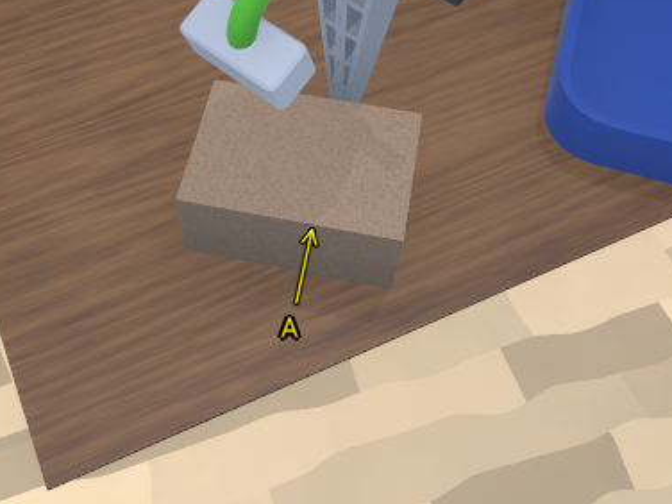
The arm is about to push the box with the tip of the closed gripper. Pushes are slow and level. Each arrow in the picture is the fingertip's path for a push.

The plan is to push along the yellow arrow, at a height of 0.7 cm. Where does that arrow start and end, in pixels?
From (296, 303) to (312, 229)

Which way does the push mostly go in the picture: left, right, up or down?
up

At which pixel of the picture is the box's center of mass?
(301, 182)

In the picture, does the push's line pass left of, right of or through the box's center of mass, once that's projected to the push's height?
Right of it

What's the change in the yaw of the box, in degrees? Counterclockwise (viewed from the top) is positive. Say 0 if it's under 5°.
9
